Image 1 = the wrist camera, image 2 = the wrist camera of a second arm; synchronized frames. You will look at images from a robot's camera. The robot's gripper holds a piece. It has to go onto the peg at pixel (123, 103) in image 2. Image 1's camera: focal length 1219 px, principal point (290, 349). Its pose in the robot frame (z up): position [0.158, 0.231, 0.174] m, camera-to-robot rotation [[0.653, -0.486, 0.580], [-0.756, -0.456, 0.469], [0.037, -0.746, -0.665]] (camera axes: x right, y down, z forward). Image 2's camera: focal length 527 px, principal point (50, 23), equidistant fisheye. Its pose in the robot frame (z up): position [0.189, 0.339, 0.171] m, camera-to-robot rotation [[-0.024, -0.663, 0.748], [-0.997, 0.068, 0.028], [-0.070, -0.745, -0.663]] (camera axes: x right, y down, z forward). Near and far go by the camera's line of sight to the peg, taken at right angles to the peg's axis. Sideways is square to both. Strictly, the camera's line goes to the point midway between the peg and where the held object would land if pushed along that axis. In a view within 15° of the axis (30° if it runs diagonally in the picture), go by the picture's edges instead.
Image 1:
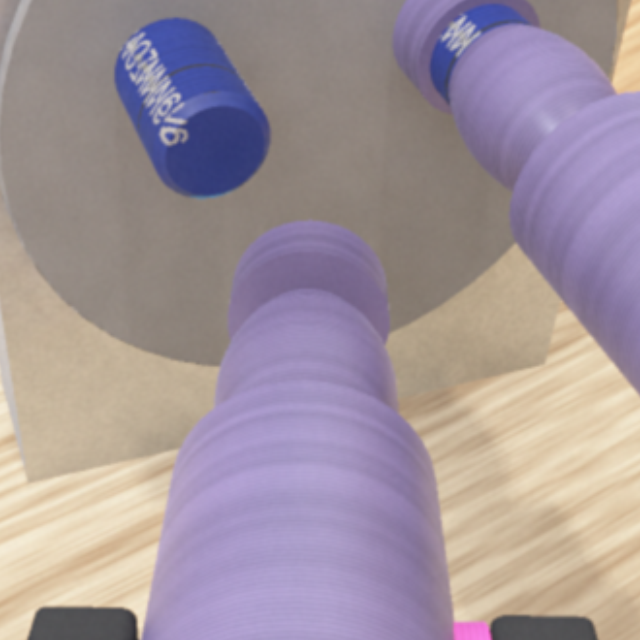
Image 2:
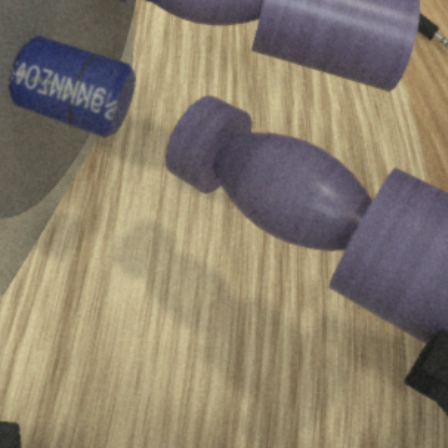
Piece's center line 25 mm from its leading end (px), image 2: (281, 183)
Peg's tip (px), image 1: (215, 151)
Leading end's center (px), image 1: (309, 290)
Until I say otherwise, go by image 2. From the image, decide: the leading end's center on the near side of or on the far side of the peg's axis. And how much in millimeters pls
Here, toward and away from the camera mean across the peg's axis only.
Far side, 16.6 mm
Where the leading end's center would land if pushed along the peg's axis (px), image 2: (135, 115)
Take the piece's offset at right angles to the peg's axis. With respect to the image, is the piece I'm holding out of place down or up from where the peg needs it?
down
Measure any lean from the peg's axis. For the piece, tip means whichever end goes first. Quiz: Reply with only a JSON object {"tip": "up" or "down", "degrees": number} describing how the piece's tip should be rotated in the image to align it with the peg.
{"tip": "down", "degrees": 9}
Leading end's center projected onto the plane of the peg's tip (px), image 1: (273, 227)
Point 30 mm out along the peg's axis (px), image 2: (259, 147)
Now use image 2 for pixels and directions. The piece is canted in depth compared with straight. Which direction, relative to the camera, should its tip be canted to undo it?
Toward the camera
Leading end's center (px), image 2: (193, 135)
